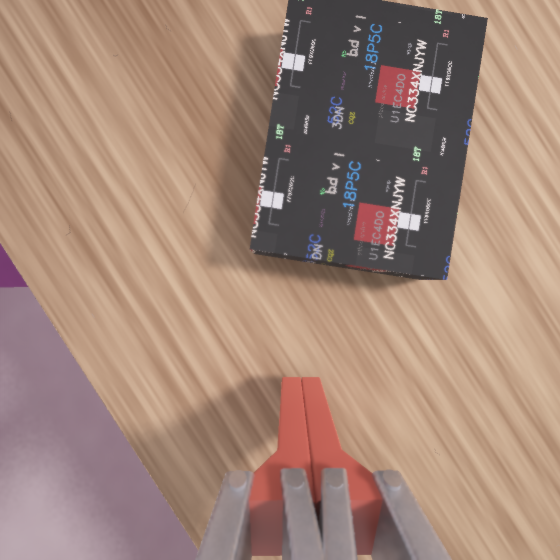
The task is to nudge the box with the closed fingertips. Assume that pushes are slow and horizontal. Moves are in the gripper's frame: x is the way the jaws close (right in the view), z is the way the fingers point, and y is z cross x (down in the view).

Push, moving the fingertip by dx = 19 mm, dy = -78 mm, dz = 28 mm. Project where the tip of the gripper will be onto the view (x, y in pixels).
(344, 207)

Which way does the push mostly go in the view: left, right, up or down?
up

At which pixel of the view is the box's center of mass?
(361, 145)

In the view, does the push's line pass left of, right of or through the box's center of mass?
Through it

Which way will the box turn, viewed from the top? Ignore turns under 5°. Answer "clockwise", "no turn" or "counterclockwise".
no turn
